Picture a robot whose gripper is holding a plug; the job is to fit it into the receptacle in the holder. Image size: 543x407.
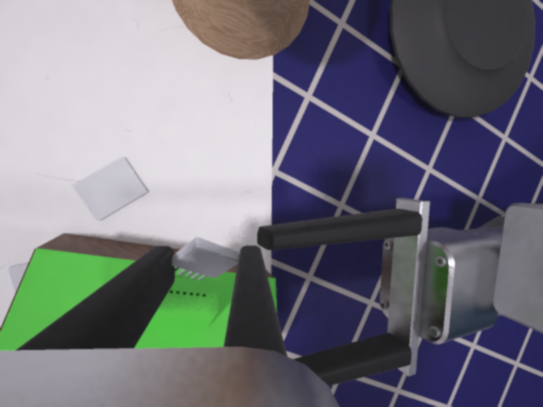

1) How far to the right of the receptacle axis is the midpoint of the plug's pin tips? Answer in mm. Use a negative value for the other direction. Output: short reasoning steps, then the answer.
Tip at (182, 275), receptacle at (187, 293)
Gap along the axis ≈ 16.8 mm
Pushed straight in, it lands at (176, 292)
Its miss has a component of 11.2 px left
Scale that way ≈ 2.62 px/mm
Offset = 11.2 / 2.62 = 4.3 mm
Answer: -4.3
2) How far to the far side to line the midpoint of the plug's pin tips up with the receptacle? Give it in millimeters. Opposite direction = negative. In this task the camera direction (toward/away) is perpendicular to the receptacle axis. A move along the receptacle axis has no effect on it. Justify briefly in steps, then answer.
Tip at (182, 275), receptacle at (187, 293)
Gap along the axis ≈ 16.8 mm
Pushed straight in, it lands at (176, 292)
Its miss has a component of 3.5 px to the near side
Scale that way ≈ 2.54 px/mm
Offset = 3.5 / 2.54 = 1.4 mm
Answer: 1.4
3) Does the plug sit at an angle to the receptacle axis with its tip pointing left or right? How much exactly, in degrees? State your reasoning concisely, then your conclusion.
Tip at (182, 275)
20 mm back along its center line: (214, 253)
If it were straight, that would be at (192, 248)
The difference has a component of 22.2 px right
At about 3.28 px/mm, that's 22.2 / 3.28 = 6.8 mm
Its tail end leans asin(6.8 / 20) = 20° that way, so its tip points left
Answer: 20 degrees left
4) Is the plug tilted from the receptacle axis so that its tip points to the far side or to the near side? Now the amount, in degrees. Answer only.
6 degrees to the near side
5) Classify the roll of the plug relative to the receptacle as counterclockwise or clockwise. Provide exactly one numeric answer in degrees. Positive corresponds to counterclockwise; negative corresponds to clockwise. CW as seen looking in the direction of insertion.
0
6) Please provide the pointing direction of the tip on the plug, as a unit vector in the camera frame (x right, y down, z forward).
[-0.65, 0.47, 0.59]
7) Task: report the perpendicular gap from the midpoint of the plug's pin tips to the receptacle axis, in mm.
4.5
